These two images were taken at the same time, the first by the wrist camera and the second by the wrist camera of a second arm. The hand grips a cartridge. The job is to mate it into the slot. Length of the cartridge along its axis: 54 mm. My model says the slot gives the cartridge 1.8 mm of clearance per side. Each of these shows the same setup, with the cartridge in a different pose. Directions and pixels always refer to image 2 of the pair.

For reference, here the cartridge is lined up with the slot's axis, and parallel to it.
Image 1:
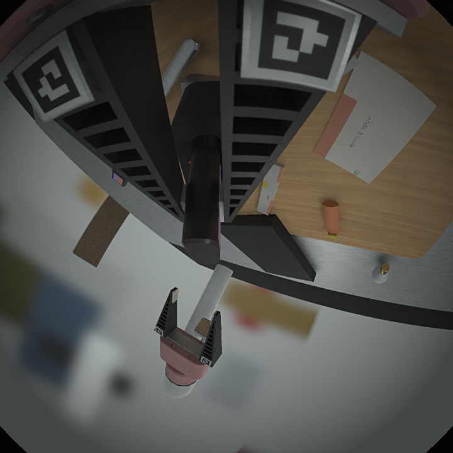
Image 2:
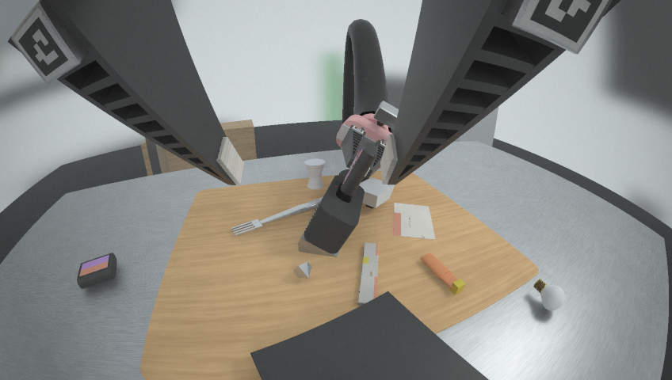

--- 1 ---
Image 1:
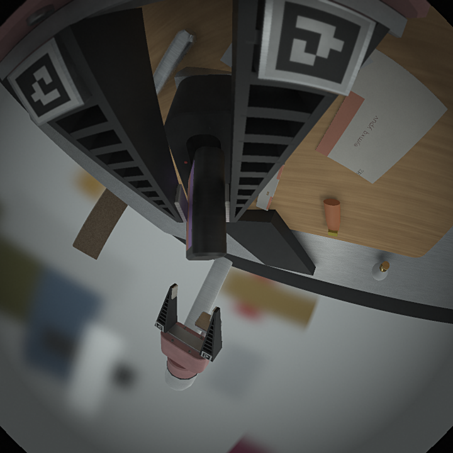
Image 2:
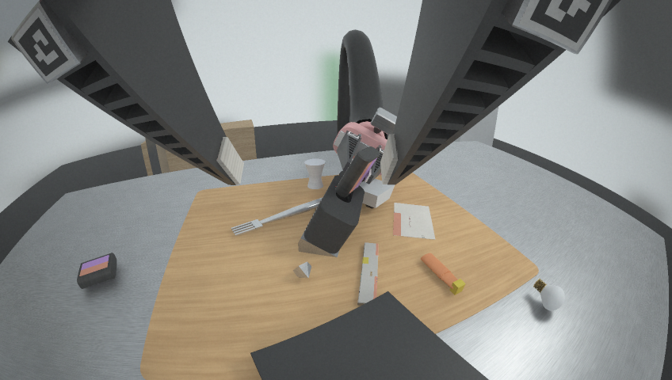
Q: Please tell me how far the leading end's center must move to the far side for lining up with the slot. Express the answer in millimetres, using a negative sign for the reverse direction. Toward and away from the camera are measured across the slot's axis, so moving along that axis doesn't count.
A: 0
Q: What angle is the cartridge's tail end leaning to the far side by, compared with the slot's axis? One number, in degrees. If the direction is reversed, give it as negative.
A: -7
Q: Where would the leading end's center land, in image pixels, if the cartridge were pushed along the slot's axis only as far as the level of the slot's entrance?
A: x=345, y=191

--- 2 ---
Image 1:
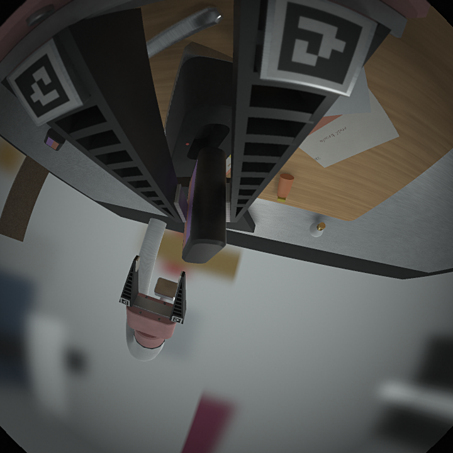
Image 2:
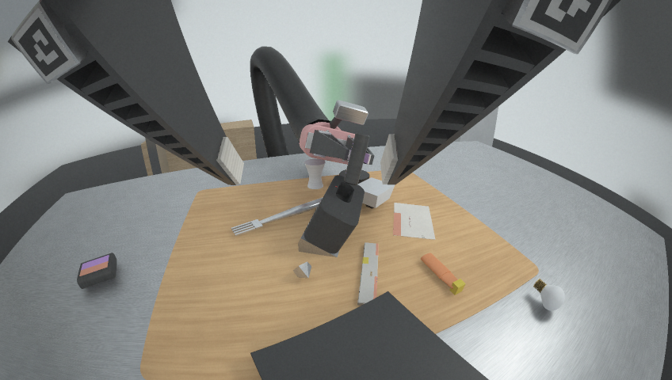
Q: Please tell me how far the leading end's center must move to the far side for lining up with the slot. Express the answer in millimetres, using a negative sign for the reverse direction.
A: 3
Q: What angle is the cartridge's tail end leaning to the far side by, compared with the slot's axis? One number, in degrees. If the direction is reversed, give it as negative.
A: 13
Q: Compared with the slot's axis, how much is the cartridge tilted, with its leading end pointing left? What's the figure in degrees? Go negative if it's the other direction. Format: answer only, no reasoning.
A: -16
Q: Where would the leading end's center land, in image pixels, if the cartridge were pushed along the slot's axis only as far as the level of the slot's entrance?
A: x=344, y=192

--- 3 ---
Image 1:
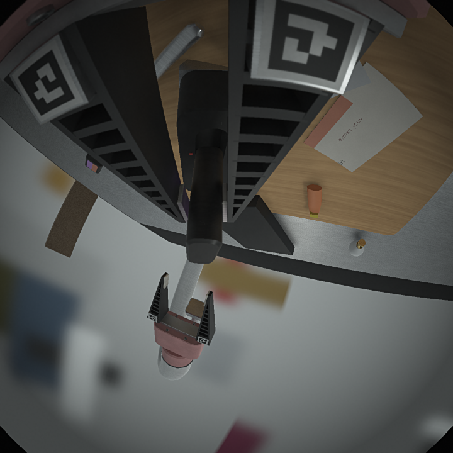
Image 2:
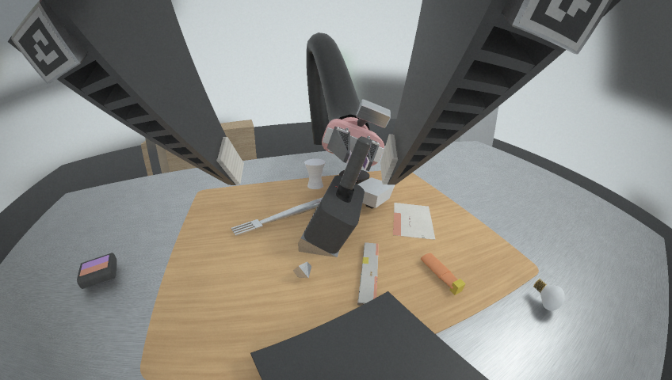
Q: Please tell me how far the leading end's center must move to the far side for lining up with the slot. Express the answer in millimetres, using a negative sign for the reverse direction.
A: 2
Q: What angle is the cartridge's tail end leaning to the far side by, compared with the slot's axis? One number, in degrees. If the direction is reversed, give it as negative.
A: 7
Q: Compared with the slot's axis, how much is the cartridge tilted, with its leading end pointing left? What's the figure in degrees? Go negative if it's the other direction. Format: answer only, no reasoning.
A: -8
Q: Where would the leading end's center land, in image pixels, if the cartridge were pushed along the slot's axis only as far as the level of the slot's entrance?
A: x=343, y=191

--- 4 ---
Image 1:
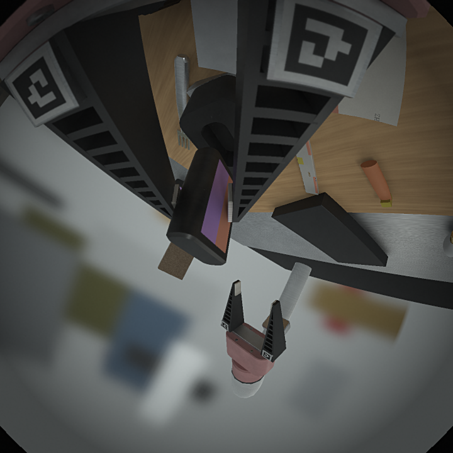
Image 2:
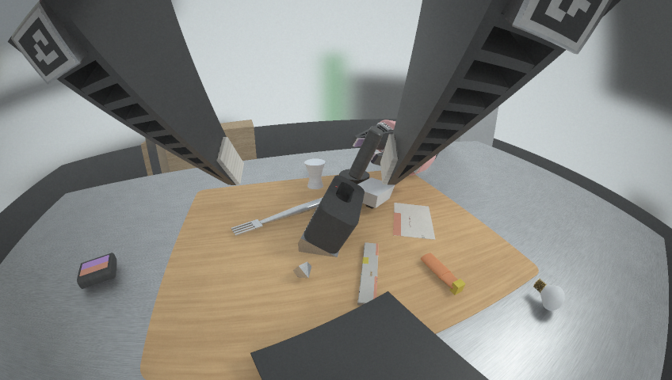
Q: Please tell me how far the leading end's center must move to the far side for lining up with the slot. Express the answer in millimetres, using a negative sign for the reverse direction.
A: -3
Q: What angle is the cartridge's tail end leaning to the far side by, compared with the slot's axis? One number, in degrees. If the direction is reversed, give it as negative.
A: 4
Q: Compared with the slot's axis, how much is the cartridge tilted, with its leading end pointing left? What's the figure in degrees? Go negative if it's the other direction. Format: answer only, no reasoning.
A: -4
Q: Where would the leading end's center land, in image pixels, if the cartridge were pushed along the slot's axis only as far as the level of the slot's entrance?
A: x=345, y=190

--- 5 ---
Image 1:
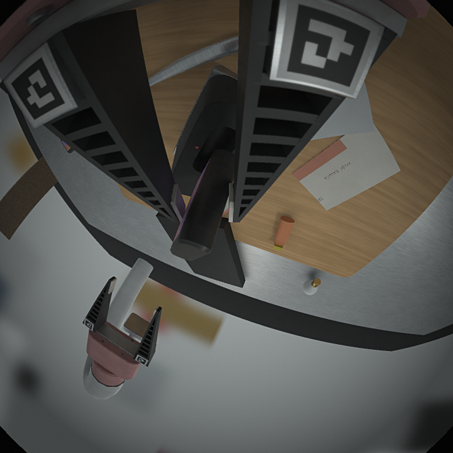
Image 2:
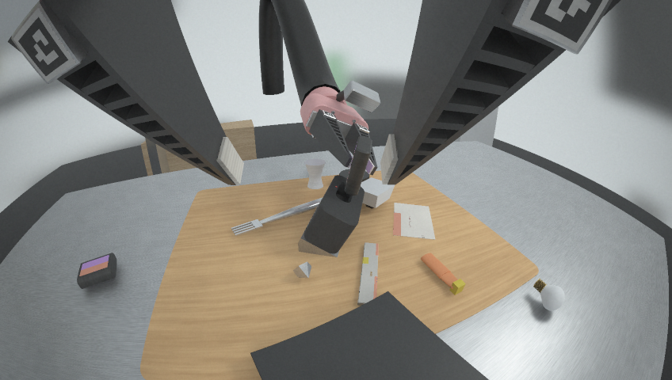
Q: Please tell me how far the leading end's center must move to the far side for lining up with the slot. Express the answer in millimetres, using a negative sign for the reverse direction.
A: 1
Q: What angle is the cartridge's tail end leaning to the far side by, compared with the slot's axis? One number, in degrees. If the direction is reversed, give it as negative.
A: -9
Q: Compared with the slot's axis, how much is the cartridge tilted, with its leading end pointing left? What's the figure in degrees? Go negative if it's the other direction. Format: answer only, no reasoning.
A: -12
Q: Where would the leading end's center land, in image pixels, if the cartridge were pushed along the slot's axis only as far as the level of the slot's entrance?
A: x=347, y=193
